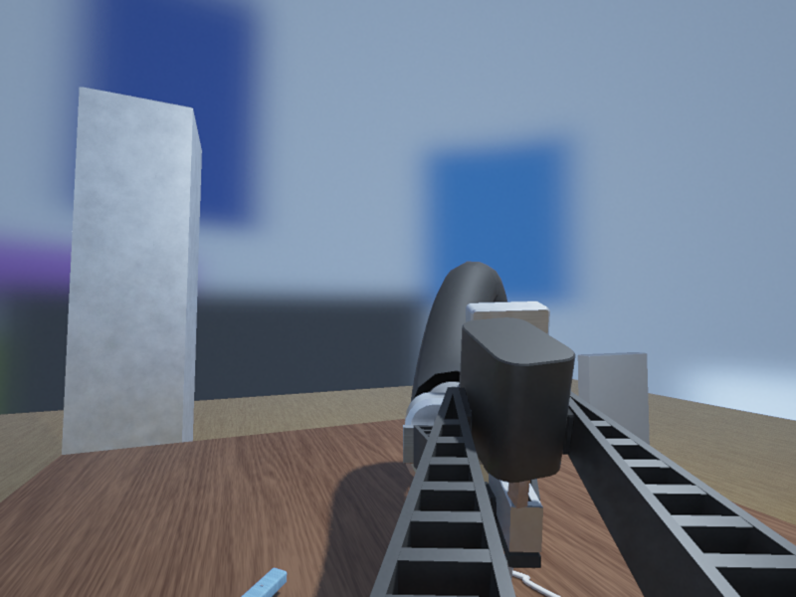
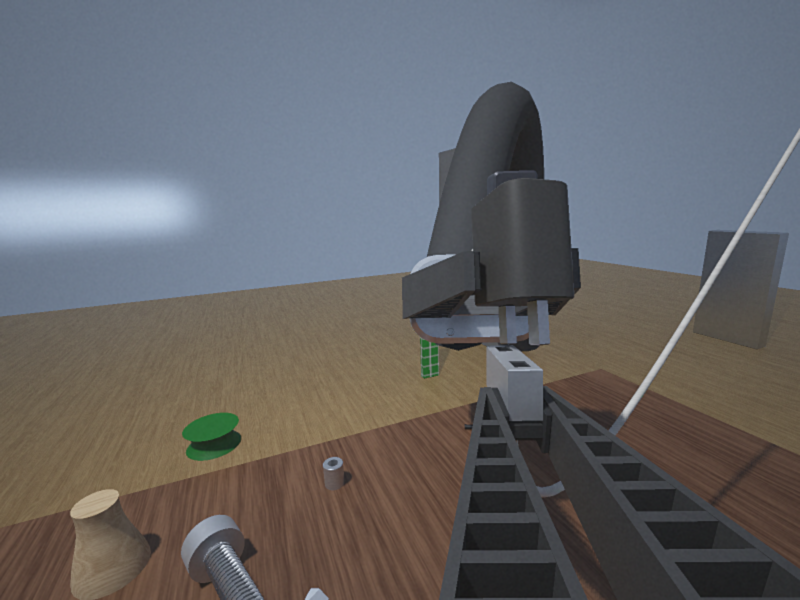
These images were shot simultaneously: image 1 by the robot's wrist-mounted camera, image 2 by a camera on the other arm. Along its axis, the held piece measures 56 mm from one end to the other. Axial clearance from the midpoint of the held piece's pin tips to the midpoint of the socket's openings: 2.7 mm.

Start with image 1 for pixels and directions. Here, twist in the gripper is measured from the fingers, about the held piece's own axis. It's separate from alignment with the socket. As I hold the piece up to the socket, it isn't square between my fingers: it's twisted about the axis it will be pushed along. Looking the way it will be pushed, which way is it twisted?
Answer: Counterclockwise

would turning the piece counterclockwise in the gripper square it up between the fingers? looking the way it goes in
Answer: no

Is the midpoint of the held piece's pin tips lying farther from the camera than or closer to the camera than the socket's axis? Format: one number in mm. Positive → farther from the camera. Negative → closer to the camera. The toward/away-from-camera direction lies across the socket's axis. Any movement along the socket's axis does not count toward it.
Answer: -7.1
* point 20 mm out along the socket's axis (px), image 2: (510, 300)
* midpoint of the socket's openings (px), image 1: (513, 477)
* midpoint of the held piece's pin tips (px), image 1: (501, 478)
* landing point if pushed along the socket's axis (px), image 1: (501, 485)

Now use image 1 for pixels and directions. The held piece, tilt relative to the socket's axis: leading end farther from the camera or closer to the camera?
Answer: farther

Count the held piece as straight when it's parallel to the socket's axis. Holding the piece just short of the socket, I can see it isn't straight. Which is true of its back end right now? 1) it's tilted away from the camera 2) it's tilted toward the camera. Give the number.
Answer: 2
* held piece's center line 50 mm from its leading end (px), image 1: (512, 354)
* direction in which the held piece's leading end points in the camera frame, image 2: [0.02, 1.00, -0.09]
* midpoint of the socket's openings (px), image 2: (511, 355)

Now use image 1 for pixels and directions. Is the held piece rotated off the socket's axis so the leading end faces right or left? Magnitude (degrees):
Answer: left, 3 deg

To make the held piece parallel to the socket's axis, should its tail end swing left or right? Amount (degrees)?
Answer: left, 3 deg
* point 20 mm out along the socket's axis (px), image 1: (514, 427)
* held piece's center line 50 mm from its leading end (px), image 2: (516, 213)
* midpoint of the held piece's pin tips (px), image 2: (522, 344)

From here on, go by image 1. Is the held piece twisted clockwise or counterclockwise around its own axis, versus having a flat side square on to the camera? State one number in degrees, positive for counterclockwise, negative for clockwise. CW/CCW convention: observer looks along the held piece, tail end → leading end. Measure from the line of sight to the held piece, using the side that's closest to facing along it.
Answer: 31

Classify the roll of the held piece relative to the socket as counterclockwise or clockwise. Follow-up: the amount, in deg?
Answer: counterclockwise, 15 deg

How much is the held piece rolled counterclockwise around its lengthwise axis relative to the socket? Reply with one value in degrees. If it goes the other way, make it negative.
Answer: 15

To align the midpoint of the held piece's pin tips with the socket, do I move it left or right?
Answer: right

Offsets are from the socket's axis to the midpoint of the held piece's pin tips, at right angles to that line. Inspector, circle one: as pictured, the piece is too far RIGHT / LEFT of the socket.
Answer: Left
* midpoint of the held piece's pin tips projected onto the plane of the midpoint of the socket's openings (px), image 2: (522, 351)

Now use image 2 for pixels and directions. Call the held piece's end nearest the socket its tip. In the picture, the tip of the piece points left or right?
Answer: right

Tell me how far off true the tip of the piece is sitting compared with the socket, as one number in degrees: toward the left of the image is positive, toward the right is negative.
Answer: -3°
